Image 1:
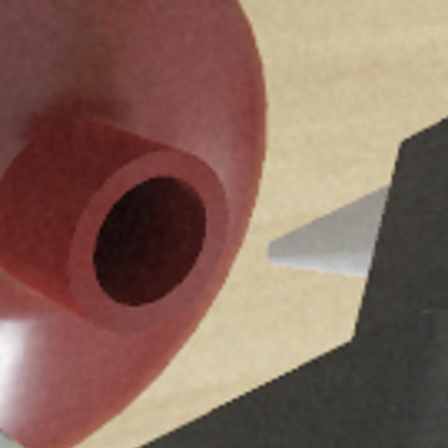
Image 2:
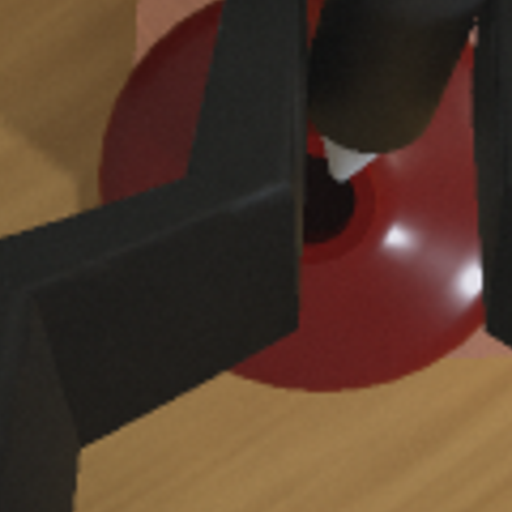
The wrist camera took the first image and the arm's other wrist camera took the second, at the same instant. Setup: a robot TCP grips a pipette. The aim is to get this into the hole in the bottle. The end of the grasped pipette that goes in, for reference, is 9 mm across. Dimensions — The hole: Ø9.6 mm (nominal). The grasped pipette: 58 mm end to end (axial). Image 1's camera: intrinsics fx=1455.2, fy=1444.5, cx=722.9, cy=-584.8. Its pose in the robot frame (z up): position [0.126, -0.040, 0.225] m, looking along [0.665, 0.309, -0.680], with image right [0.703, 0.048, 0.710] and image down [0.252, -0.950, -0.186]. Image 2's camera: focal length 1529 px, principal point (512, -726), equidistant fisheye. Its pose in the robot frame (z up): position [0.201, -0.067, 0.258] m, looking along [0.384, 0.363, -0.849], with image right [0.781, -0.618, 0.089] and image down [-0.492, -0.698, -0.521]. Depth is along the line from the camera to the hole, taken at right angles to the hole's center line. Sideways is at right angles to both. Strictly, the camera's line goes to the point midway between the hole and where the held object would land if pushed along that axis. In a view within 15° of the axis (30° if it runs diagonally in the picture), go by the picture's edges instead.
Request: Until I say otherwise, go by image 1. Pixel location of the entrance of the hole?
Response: (151, 240)
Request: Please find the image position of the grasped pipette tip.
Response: (274, 252)
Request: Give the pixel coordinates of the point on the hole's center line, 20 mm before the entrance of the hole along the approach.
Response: (271, 294)
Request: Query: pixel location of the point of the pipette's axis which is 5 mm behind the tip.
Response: (326, 242)
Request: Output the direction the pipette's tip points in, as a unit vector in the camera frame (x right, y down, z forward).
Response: [-0.91, 0.31, 0.28]
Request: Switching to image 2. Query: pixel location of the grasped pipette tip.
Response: (340, 172)
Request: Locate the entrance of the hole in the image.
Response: (307, 199)
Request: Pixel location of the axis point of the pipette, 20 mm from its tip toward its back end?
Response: (373, 81)
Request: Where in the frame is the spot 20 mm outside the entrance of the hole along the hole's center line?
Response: (298, 212)
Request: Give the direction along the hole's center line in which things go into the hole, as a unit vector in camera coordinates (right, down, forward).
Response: [-0.09, 0.52, 0.85]
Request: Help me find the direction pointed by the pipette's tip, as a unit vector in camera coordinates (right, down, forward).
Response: [-0.22, 0.82, 0.52]
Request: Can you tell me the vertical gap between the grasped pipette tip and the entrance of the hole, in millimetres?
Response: 11.5 mm
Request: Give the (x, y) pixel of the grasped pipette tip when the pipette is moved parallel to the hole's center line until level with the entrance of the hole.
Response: (342, 167)
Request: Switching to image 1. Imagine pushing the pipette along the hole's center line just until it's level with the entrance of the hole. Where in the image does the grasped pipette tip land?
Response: (207, 224)
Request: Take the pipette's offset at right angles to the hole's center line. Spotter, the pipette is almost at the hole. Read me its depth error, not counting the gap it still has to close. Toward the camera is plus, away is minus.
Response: -4.2 mm
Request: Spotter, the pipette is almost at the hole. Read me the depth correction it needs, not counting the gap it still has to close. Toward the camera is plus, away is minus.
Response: +4.2 mm
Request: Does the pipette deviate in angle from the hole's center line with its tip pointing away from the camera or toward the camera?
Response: toward
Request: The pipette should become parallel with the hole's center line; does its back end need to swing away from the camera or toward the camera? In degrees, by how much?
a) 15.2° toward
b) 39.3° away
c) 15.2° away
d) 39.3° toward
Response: a
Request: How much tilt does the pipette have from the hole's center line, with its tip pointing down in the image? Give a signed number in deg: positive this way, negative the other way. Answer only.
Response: 22.4
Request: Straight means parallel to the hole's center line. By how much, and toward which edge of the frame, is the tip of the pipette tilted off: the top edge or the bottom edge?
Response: 22.4° toward the bottom edge
